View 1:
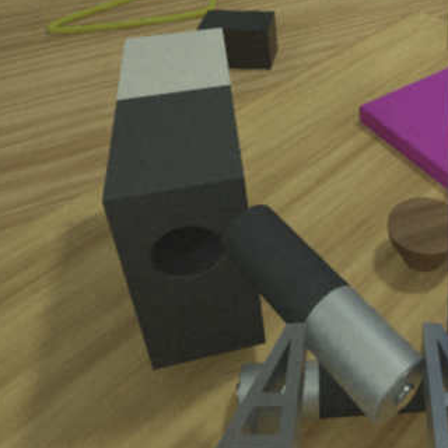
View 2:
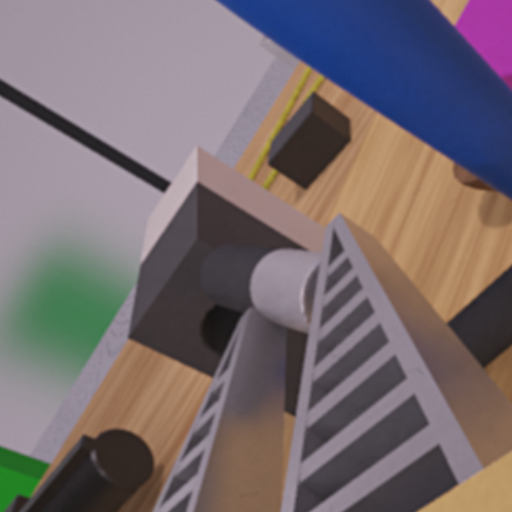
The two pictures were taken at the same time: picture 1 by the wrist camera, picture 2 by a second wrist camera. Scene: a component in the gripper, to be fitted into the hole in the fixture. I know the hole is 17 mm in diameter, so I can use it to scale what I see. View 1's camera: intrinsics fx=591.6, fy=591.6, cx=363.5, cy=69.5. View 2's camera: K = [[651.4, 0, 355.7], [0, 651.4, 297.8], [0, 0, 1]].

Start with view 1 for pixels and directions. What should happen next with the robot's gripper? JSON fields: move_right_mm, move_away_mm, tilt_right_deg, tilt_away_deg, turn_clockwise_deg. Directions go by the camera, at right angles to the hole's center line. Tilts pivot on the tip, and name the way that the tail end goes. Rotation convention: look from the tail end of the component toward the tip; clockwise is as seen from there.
{"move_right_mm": -14.0, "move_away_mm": 12.8, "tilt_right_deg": -28, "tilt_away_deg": -3, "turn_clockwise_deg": 0}
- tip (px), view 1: [247, 229]
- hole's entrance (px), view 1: [188, 253]
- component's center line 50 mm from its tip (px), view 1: [402, 393]
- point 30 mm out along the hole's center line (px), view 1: [190, 364]
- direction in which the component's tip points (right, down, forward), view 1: [-0.68, -0.44, 0.58]
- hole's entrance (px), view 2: [236, 329]
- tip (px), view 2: [230, 275]
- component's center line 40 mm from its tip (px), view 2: [312, 292]
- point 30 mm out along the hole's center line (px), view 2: [244, 402]
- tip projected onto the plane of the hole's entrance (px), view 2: [228, 261]
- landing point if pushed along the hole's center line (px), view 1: [243, 207]

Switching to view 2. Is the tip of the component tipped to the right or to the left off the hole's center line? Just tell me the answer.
left

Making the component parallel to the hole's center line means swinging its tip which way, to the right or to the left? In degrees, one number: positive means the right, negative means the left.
+20
